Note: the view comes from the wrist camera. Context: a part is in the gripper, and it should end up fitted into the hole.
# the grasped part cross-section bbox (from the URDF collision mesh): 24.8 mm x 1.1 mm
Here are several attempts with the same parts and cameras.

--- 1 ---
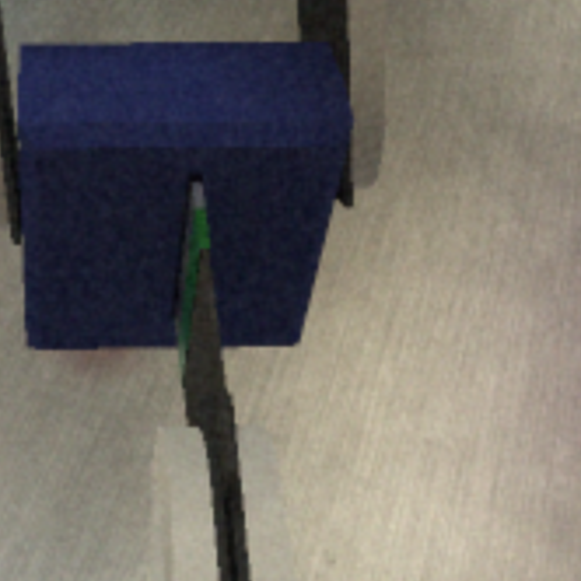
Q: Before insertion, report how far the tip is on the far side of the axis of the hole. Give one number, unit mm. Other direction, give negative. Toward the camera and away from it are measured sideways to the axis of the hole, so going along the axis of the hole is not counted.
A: 0
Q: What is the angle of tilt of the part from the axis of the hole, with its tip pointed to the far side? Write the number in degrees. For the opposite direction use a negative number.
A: 0

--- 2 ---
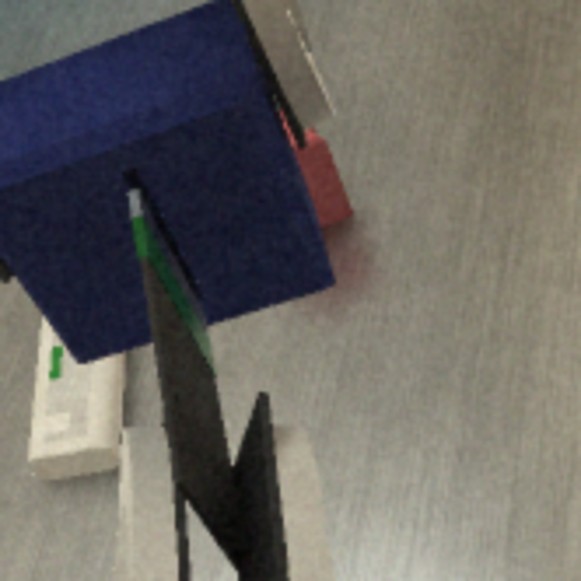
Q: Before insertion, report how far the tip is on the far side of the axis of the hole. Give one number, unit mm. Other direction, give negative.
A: 0
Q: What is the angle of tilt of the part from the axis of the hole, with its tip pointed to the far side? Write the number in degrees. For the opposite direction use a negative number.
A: 0

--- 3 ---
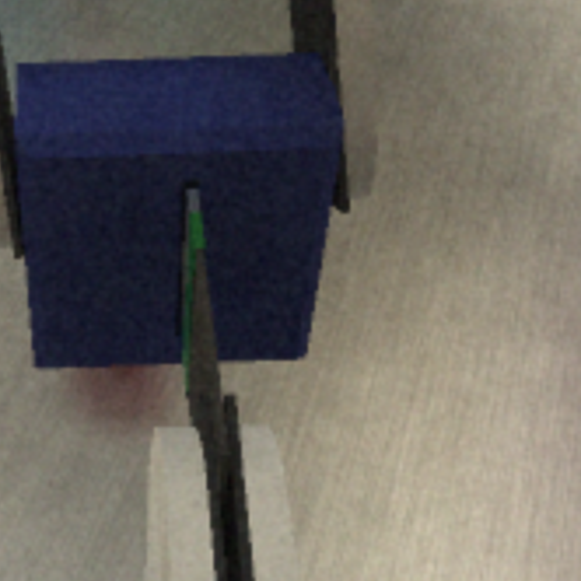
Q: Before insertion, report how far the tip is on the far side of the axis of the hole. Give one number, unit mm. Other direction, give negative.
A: 0
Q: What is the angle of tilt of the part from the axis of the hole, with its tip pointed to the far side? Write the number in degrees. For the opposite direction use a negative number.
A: 0

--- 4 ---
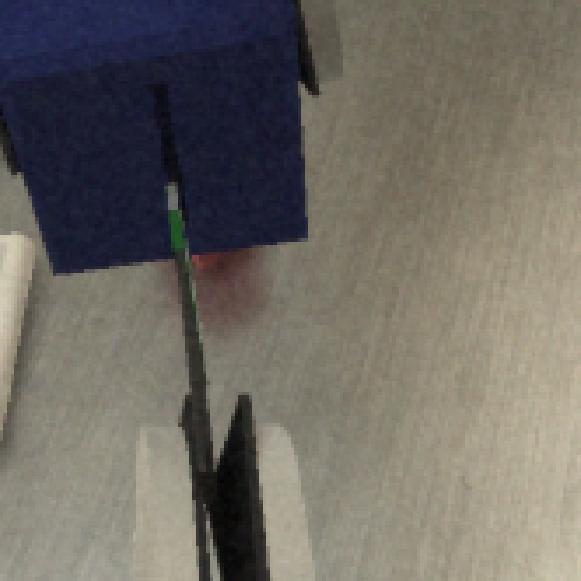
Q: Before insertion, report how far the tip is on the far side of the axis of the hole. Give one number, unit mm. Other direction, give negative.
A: 0
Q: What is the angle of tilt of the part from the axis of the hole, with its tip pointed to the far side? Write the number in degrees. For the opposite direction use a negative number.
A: 0

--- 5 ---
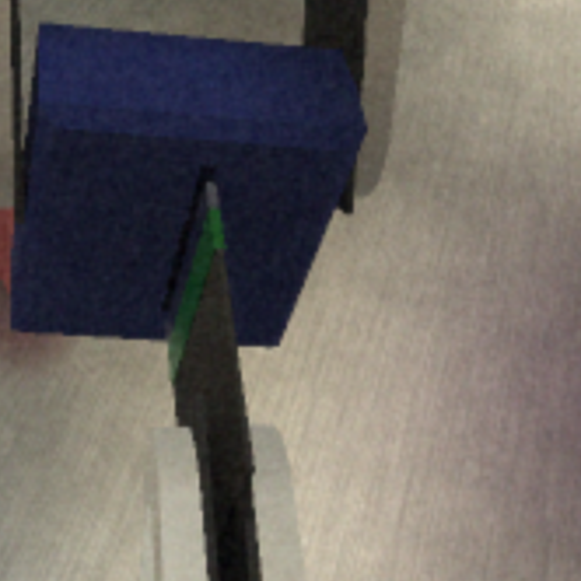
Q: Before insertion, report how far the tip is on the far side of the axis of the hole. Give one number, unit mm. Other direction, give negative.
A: 0
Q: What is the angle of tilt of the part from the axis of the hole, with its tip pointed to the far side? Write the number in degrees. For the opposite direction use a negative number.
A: 0

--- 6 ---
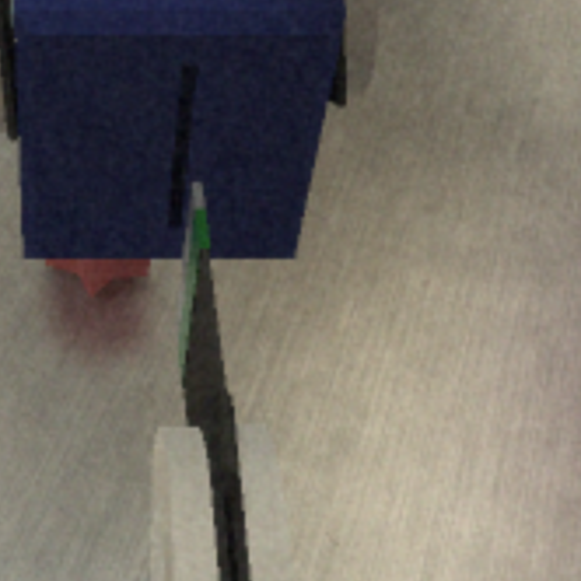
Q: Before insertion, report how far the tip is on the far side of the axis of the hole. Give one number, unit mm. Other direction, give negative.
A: 7
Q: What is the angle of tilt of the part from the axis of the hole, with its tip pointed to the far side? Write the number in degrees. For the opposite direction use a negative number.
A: -2

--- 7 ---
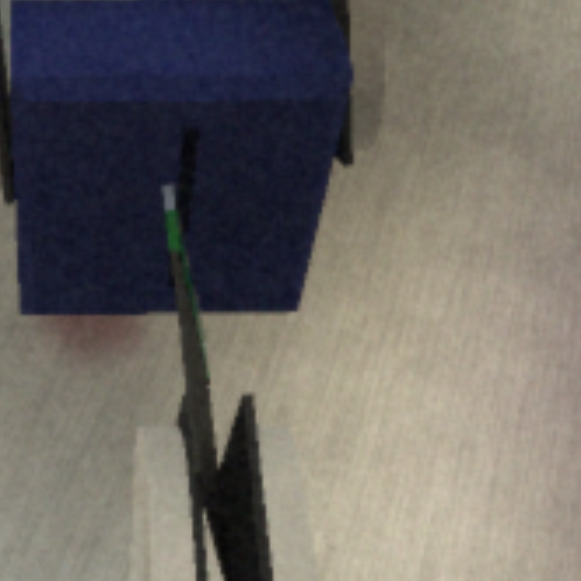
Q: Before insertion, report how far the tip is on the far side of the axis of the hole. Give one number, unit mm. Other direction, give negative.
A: 5
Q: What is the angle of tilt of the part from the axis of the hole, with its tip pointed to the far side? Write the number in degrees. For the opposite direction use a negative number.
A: 0

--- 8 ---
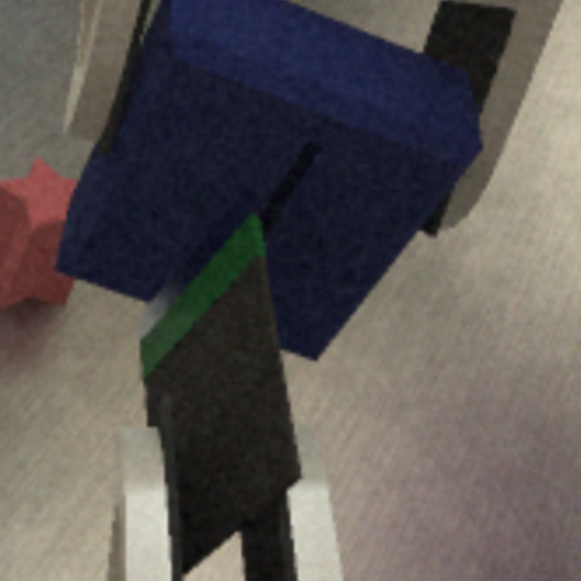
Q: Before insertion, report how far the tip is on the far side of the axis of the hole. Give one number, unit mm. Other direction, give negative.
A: 5
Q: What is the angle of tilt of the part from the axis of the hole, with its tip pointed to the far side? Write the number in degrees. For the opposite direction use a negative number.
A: -4
